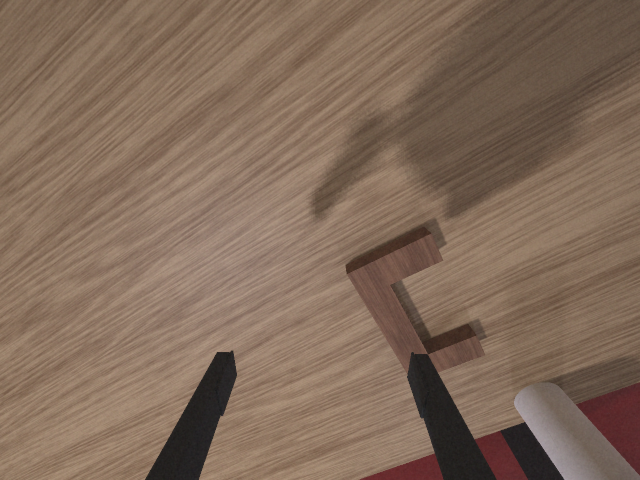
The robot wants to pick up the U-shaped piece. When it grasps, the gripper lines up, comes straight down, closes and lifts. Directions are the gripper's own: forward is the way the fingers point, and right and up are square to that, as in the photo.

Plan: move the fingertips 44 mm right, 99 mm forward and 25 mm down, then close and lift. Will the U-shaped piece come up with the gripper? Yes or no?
Yes

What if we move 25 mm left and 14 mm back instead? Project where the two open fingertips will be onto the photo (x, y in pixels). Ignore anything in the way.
(172, 387) and (363, 389)

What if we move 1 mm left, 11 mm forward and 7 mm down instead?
(241, 356) and (400, 358)

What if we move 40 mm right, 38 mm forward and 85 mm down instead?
(316, 406) and (433, 408)

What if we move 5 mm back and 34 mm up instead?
(222, 314) and (422, 316)

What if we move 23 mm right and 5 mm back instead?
(279, 372) and (460, 374)

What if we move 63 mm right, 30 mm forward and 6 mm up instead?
(353, 316) and (501, 317)

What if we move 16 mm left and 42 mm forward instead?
(229, 310) and (365, 311)
